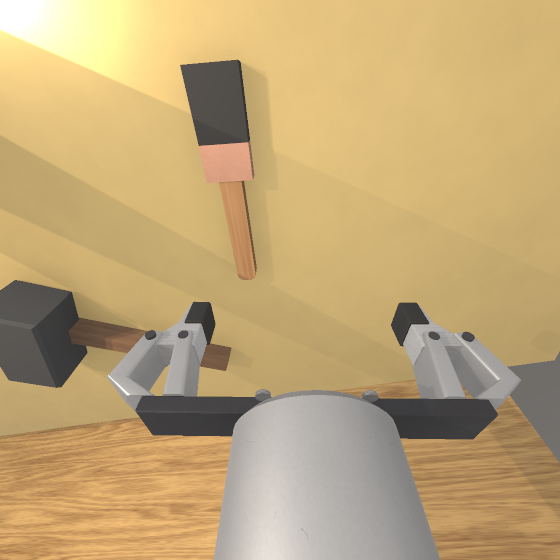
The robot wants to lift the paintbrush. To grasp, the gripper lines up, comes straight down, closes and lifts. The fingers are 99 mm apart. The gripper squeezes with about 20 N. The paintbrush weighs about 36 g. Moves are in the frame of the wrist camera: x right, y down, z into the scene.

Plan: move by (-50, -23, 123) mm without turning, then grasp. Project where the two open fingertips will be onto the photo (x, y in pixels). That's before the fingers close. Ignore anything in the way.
(196, 275) and (291, 275)

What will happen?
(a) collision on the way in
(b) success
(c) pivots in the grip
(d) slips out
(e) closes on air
b

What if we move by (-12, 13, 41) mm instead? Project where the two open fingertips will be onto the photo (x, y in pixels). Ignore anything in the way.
(212, 323) and (351, 324)

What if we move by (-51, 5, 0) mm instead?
(121, 322) and (301, 322)

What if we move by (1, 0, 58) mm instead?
(233, 303) and (361, 304)

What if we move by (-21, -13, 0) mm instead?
(175, 290) and (355, 291)

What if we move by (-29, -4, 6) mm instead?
(166, 305) and (338, 306)

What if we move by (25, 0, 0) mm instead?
(258, 313) and (439, 314)

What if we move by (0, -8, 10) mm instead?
(217, 298) and (386, 298)

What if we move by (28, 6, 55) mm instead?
(268, 312) and (397, 312)
